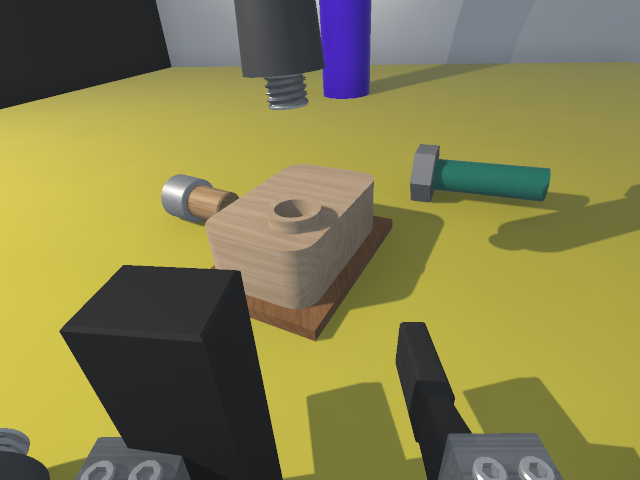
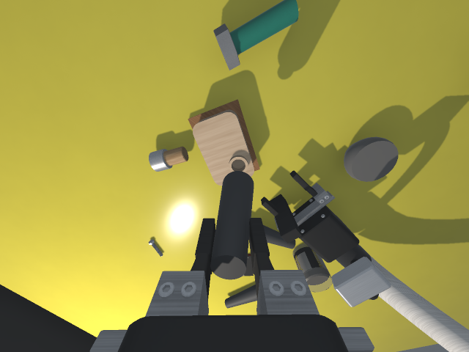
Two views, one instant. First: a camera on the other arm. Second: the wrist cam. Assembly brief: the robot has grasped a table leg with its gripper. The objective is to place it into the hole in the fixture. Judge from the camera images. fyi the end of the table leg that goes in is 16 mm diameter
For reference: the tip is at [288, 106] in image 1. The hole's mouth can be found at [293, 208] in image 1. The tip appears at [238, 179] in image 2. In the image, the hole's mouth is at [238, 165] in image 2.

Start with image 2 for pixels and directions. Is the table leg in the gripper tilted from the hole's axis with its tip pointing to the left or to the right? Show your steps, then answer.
Tip at [238, 179]
50 mm back along its center line: [235, 208]
If it were straight, that would be at [239, 209]
The difference has a component of 4.4 px to the left
At about 1.32 px/mm, that's 4.4 / 1.32 = 3.3 mm
Its back end leans asin(3.3 / 50) = 4° that way, so its tip points to the right
Final answer: Right

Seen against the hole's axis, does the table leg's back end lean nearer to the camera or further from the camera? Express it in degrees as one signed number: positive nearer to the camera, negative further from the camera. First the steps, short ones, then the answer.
Tip at [238, 179]
50 mm back along its center line: [235, 208]
If it were straight, that would be at [239, 209]
The difference has a component of 0.3 px nearer to the camera
At about 1.08 px/mm, that's 0.3 / 1.08 = 0.3 mm
Its back end leans asin(0.3 / 50) = 0° that way
Final answer: 0

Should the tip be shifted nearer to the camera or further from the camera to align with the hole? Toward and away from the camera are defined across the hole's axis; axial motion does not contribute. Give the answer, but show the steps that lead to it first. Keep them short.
Image 2: tip at [238, 179], hole at [238, 165]
Image 1: tip at [288, 106], hole at [293, 208]
Let g be the gap along the axis, d the offset away from image 2's camera, and s the offset to the right in image 2
s ≈ 0.0 mm
In image 2 it looks 14.0 mm out along the axis: 0.38 g + 0.93 d = 14.0
In image 1 it looks 38.6 mm out along the axis: 0.89 g - 0.29 d - 0.35 s = 38.6
Solving: g = 42.6 mm, d = -2.4 mm
Final answer: Further

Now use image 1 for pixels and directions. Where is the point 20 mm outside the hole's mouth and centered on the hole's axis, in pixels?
[289, 164]

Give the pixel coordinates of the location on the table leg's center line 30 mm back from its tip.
[276, 14]

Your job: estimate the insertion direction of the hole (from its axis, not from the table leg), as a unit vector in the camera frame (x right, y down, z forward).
[0.05, 0.85, 0.53]

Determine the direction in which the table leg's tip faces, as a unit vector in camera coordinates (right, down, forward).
[0.09, 0.87, 0.49]

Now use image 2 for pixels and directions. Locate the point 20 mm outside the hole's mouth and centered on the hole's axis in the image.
[238, 172]

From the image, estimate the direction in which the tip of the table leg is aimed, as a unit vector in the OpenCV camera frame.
[0.08, -0.44, 0.89]

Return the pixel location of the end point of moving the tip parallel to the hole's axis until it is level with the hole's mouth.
[238, 164]

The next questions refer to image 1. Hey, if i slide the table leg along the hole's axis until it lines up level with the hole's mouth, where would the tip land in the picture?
[297, 206]

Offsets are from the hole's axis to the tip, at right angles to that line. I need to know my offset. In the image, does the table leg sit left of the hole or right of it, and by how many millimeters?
Right of it, 1.7 mm

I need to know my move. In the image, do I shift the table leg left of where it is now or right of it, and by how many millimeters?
Left of it, 1.7 mm
